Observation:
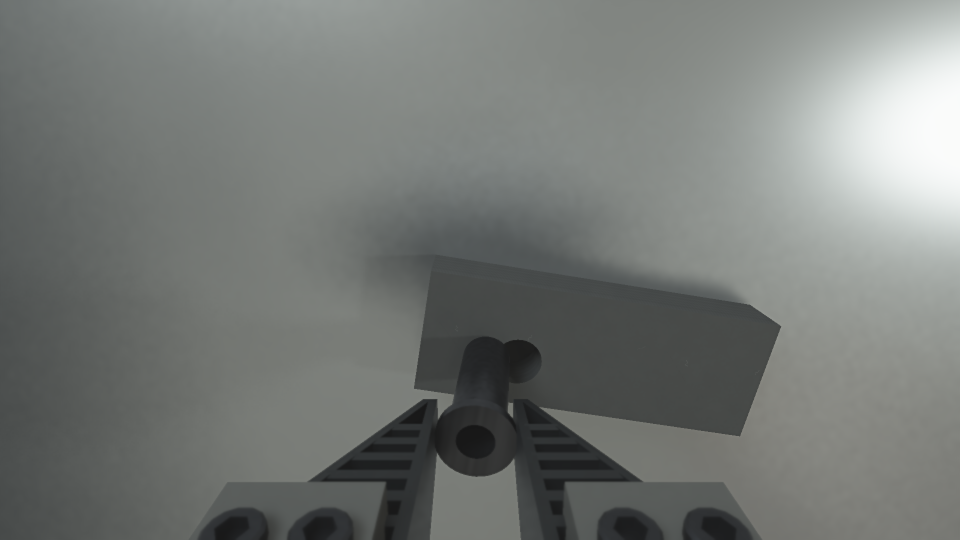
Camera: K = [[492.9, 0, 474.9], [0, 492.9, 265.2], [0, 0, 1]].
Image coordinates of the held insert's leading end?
(486, 357)
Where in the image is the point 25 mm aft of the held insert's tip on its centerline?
(477, 425)
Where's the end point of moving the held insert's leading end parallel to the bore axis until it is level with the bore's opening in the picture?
(486, 356)
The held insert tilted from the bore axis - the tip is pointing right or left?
Right
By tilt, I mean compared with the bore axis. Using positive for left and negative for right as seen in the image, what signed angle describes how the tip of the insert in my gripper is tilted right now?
-5°
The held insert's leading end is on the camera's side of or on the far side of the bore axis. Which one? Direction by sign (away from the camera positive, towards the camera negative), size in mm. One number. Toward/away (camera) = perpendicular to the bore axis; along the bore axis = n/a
-2.1
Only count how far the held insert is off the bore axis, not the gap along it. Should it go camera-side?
No.
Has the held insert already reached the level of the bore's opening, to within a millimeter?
Yes
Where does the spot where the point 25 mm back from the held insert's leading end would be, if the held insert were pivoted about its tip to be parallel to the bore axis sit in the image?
(489, 424)
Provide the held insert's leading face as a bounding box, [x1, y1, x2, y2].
[463, 336, 509, 378]
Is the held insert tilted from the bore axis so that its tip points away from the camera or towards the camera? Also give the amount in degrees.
0°
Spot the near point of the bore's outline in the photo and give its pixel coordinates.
(515, 339)
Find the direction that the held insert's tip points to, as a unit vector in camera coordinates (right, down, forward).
[0.08, -0.30, 0.95]
